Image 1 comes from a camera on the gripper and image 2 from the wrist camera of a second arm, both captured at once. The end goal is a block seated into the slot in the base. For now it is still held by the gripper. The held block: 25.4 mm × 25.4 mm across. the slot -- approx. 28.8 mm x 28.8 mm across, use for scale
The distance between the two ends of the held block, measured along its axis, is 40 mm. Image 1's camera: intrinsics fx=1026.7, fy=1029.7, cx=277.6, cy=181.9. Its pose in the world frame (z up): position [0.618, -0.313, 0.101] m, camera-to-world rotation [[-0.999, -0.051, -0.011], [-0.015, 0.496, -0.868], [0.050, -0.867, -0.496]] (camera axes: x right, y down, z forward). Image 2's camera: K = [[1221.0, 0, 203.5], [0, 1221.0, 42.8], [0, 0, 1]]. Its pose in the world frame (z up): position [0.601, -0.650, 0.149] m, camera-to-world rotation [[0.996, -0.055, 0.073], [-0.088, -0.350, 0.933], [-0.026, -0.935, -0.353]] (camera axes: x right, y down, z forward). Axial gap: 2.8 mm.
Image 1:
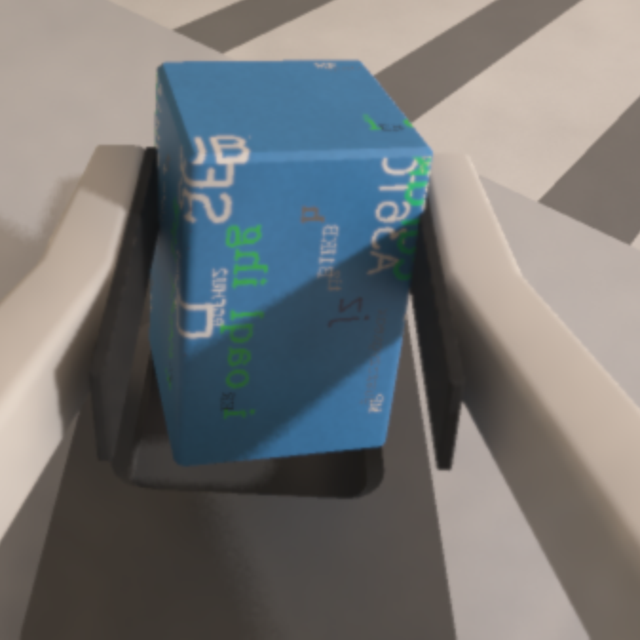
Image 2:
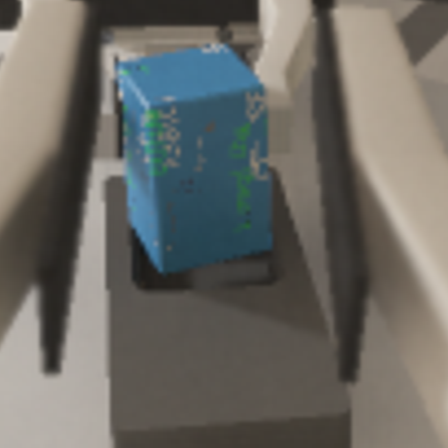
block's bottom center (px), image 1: (260, 390)
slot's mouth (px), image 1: (251, 397)
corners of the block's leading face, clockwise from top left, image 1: (154, 340), (326, 327), (380, 446), (180, 467)
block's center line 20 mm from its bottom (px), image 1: (272, 255)
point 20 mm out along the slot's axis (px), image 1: (257, 269)
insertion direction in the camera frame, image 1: [-0.05, 0.87, 0.50]
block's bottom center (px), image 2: (198, 235)
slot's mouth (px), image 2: (204, 249)
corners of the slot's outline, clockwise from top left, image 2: (137, 222), (260, 213), (278, 279), (142, 289)
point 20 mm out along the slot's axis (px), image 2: (202, 168)
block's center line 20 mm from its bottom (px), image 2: (194, 155)
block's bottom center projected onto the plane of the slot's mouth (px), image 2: (199, 246)
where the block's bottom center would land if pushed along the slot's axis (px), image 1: (259, 407)
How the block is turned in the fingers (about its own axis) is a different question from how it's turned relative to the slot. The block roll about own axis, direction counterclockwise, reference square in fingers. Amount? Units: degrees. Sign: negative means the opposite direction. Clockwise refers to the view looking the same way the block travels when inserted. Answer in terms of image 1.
14
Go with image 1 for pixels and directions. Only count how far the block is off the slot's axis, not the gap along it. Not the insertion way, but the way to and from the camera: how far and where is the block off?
2 mm too close to the camera
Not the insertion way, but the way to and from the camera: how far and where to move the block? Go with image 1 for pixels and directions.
2 mm farther from the camera
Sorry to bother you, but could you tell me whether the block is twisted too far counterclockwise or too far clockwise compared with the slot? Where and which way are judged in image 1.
Counterclockwise
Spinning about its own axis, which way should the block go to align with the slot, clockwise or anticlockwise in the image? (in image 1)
It should go clockwise.
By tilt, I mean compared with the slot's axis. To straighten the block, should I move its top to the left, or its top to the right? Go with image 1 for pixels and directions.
Top to the left
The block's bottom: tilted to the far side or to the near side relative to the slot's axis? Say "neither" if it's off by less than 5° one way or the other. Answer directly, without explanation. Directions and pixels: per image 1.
neither
